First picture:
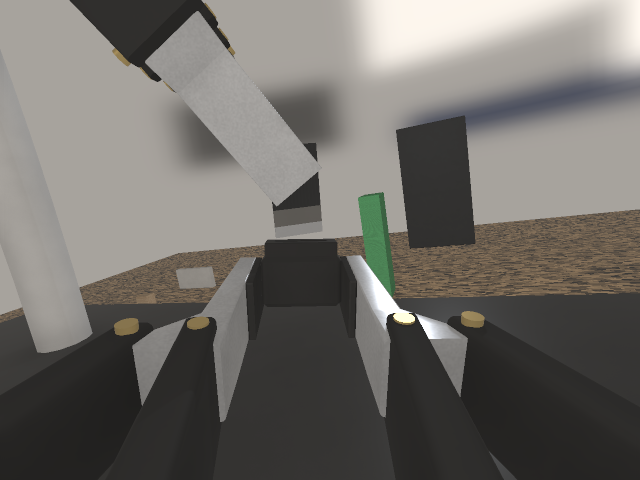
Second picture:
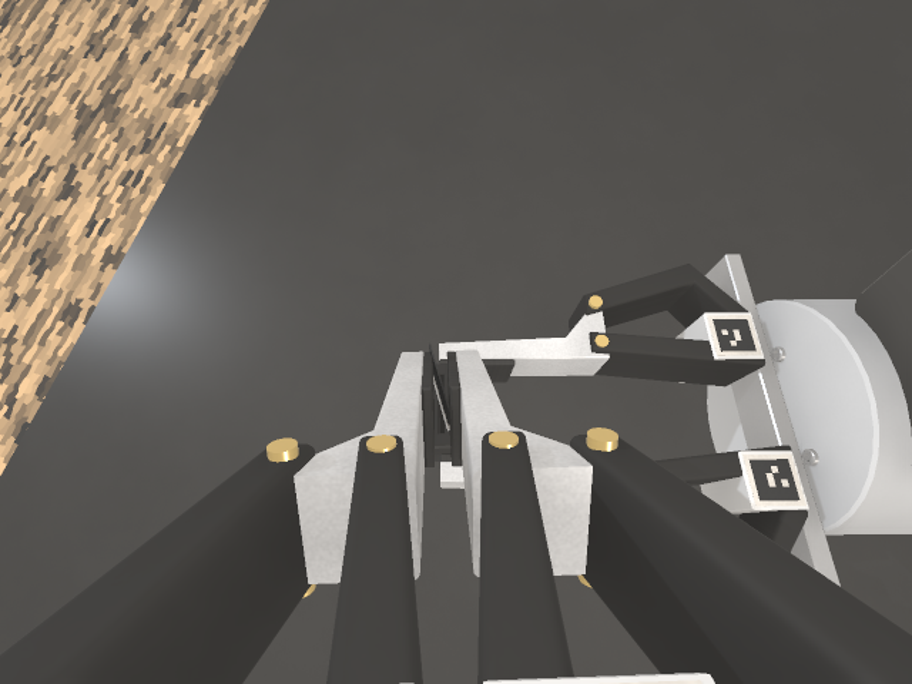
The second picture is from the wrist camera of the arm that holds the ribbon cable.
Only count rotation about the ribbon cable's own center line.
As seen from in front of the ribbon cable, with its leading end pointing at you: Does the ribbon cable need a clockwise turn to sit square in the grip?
no
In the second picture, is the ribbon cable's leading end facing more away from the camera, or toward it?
away
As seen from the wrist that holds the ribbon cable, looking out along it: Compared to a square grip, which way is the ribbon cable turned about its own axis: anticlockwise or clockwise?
anticlockwise
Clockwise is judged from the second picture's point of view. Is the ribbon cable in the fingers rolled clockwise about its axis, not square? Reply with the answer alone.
no
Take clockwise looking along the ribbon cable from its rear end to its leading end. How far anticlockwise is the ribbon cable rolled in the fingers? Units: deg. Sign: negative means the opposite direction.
14
